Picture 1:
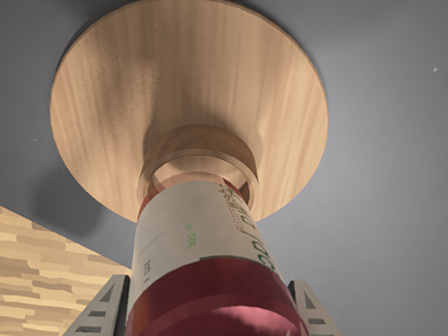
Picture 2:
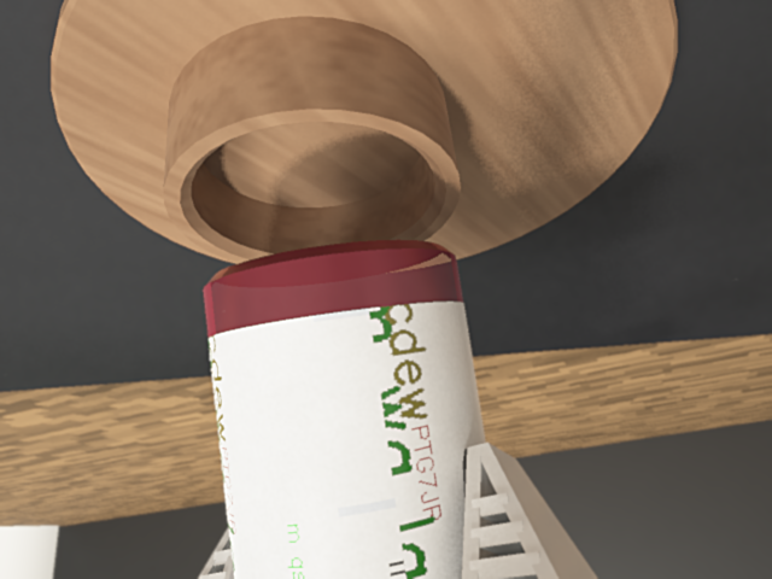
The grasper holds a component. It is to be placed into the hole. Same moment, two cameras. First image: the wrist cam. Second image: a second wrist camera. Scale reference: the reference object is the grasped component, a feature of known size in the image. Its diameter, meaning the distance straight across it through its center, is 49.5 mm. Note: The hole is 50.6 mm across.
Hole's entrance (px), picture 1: [199, 199]
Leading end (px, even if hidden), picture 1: [193, 219]
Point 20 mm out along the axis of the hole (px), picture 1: [197, 230]
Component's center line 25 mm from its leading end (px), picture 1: [199, 253]
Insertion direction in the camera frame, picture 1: [-0.02, -0.62, 0.78]
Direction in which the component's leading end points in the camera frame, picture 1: [-0.18, -0.39, 0.90]
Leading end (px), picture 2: [331, 267]
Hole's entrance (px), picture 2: [317, 209]
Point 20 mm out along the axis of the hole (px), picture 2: [322, 296]
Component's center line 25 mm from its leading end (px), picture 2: [348, 392]
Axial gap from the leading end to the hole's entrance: 14.2 mm
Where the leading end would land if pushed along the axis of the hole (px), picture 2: [327, 206]
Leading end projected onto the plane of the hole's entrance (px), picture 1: [194, 197]
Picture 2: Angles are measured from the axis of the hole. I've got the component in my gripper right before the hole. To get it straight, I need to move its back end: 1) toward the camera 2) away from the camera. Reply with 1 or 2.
1
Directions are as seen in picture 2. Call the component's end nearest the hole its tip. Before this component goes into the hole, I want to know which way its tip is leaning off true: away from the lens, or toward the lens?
Toward the lens
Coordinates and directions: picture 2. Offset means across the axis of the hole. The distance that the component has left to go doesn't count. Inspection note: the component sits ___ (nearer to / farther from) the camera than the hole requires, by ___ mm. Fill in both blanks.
Nearer to, 0.8 mm
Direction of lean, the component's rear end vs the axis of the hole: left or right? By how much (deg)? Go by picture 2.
4° right
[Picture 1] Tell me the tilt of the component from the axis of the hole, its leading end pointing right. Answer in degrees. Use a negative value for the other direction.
-8
